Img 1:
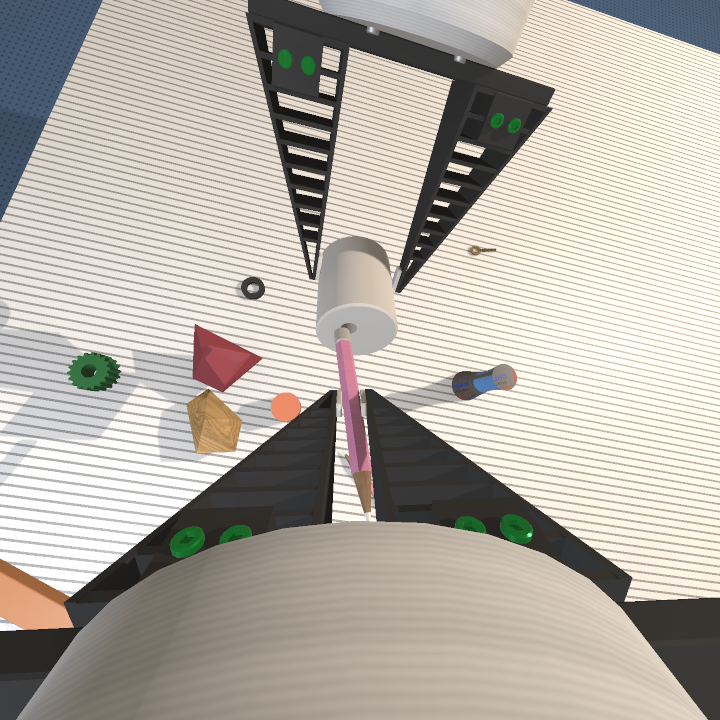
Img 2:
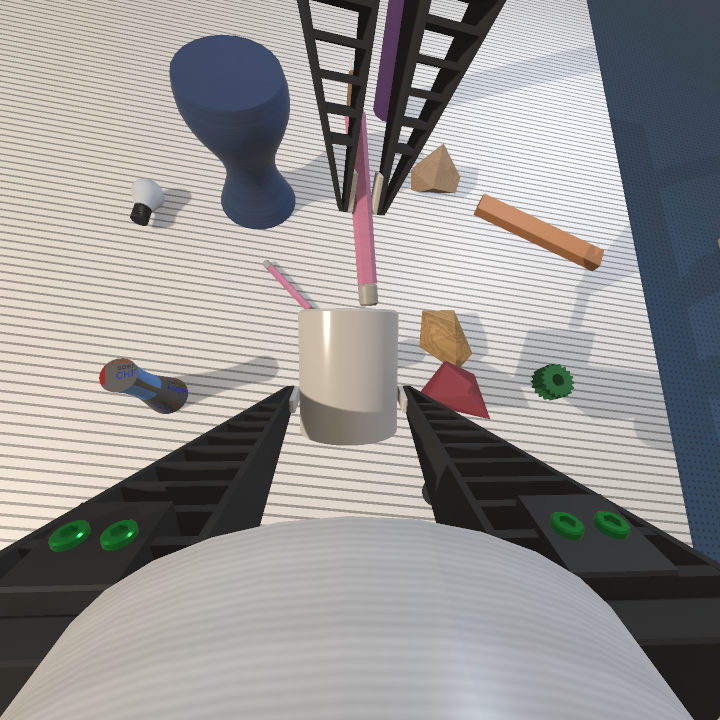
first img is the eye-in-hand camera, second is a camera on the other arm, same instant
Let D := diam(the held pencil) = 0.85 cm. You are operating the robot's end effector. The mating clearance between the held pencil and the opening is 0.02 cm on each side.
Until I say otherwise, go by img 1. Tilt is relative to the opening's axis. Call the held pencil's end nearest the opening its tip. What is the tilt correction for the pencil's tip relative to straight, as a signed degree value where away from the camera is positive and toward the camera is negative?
-4.2°

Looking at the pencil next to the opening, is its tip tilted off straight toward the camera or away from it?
Its tip is tilted off away from the camera.

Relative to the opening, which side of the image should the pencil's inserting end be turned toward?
Right

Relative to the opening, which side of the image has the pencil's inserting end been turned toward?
Left

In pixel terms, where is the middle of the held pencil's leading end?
(341, 331)

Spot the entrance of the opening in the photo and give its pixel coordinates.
(348, 328)

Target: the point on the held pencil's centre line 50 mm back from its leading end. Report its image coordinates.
(353, 415)

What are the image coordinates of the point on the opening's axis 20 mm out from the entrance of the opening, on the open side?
(349, 359)

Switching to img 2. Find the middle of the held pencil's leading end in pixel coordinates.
(369, 305)

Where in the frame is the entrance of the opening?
(360, 310)

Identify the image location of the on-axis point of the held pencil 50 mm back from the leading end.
(360, 183)

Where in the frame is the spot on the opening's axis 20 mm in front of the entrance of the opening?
(360, 264)

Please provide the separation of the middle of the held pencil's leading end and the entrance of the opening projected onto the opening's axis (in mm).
2 mm

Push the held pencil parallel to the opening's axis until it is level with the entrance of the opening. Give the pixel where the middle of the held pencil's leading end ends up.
(369, 310)

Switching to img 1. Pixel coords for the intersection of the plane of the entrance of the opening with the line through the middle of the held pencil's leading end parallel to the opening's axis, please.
(341, 328)
